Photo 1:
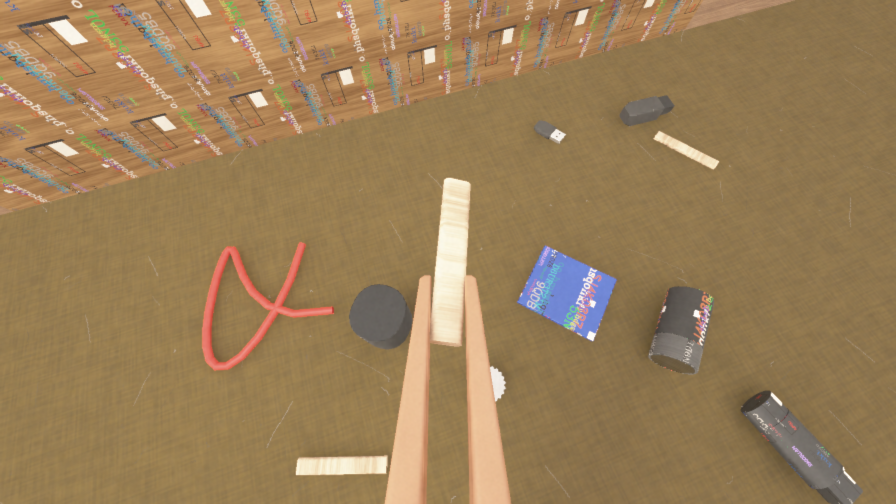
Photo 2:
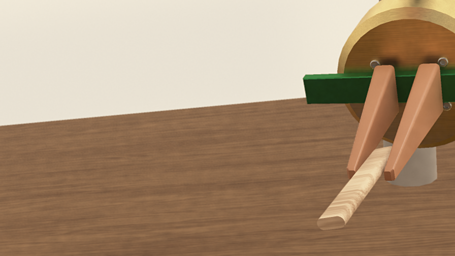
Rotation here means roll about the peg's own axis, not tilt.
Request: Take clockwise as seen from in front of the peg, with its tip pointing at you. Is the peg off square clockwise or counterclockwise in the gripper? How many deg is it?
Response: Counterclockwise, 14°
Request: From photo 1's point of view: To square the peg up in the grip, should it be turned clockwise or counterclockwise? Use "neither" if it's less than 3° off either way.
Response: Counterclockwise
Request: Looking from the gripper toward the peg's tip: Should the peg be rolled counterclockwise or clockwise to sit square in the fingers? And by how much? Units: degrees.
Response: Counterclockwise, 14°
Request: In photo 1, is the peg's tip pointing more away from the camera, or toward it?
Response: Away
